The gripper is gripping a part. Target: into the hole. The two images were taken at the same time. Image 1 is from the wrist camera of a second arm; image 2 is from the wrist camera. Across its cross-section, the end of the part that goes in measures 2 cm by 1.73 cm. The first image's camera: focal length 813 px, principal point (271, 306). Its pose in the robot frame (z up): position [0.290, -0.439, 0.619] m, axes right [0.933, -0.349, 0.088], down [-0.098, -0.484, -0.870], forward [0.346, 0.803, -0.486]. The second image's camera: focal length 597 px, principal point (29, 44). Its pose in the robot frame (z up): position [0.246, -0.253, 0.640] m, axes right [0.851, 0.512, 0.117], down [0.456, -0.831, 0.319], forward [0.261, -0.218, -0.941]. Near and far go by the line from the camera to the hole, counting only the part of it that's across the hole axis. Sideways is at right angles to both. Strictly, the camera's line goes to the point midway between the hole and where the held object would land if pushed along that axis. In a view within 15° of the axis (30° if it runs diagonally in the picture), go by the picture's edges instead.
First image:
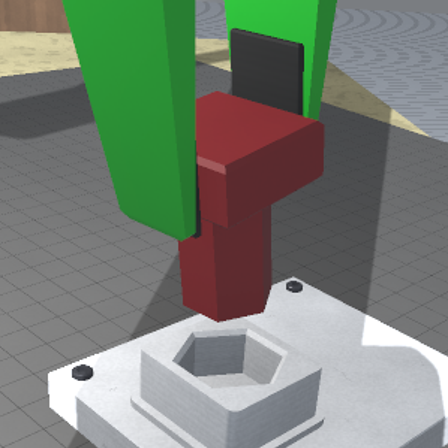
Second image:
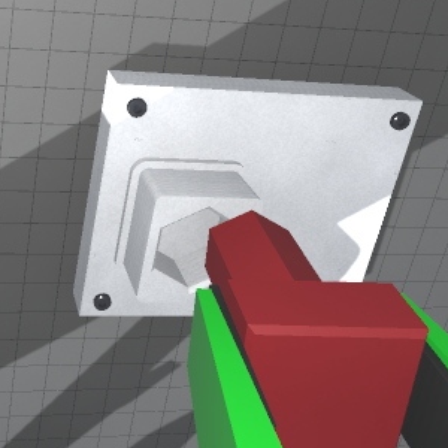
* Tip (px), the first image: (228, 295)
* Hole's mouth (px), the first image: (231, 356)
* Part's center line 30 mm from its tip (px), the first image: (222, 167)
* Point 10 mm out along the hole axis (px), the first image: (234, 315)
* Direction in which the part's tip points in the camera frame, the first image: [0.01, 0.82, 0.57]
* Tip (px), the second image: (246, 248)
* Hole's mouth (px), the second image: (199, 251)
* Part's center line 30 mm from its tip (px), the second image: (302, 357)
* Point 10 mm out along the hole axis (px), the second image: (216, 280)
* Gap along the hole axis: 9 mm
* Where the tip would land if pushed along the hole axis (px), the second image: (228, 223)
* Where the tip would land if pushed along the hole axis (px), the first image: (225, 332)
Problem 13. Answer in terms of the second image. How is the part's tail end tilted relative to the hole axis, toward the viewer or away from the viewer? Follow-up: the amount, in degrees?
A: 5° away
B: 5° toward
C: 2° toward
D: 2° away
B
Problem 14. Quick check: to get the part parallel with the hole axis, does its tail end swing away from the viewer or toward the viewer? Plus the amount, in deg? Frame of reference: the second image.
Away, 5°
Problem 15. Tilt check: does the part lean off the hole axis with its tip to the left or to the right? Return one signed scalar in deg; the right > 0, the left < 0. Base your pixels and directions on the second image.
6
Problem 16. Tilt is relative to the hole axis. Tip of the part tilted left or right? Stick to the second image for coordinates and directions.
Right
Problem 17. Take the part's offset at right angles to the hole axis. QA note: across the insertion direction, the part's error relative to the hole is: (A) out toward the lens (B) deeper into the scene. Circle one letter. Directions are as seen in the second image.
A
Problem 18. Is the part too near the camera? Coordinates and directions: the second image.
Yes
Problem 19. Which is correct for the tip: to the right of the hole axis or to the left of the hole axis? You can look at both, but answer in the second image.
Right
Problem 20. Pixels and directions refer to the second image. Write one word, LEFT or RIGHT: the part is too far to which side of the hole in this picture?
RIGHT
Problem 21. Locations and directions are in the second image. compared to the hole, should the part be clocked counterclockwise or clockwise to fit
clockwise
